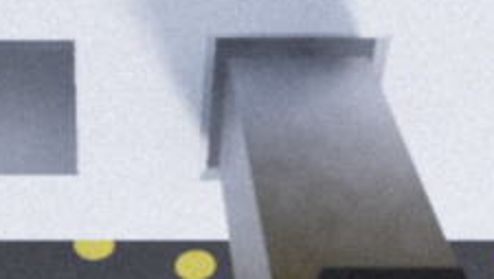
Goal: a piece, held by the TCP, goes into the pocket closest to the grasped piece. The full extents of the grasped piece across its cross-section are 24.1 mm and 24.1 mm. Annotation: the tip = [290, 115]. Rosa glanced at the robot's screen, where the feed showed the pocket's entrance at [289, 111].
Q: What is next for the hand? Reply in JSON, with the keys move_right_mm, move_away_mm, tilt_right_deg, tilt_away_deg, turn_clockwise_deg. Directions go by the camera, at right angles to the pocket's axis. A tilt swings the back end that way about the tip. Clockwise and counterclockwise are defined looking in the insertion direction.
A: {"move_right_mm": 0.0, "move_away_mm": 0.0, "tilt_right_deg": 0, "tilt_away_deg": 0, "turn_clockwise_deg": 0}
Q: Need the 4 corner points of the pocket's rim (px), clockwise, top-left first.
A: [216, 42], [379, 42], [355, 173], [207, 173]
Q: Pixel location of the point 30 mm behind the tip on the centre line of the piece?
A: [319, 222]
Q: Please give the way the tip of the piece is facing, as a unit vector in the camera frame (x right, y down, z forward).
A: [0.00, -0.60, 0.80]
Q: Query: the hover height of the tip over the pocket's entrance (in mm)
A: 1.5 mm
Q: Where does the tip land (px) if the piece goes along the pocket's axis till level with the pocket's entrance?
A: [289, 111]
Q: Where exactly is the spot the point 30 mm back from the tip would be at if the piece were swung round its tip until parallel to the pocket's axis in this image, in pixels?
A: [319, 222]
